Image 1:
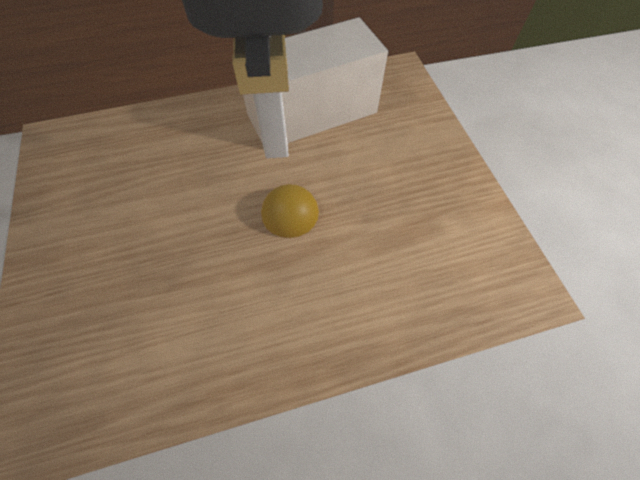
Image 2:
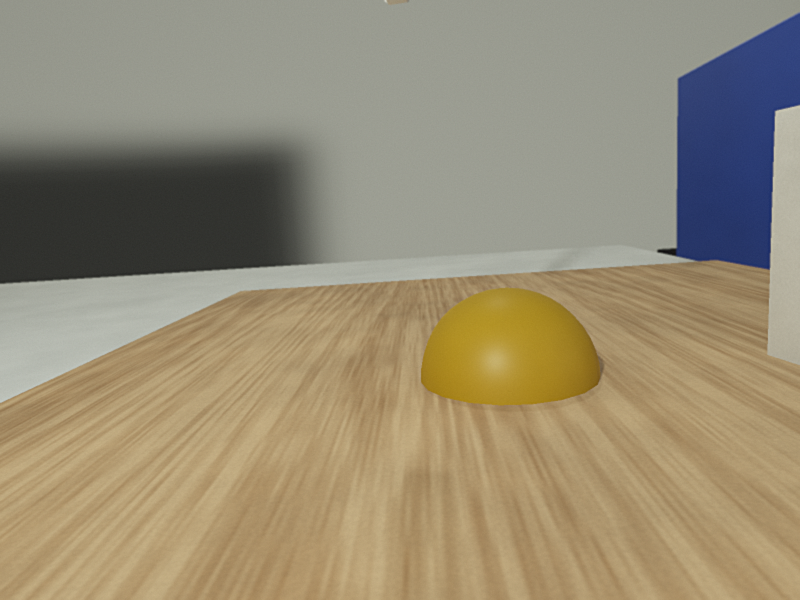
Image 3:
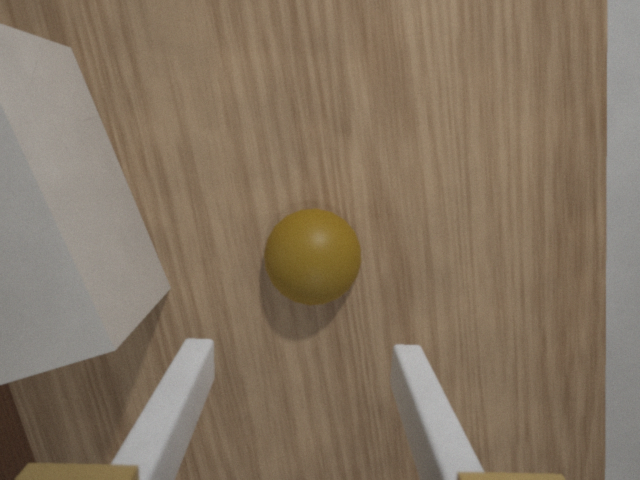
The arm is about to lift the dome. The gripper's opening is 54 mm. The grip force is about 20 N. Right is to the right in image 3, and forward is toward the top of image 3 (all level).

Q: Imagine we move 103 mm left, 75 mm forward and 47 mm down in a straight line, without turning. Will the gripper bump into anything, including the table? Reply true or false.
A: true
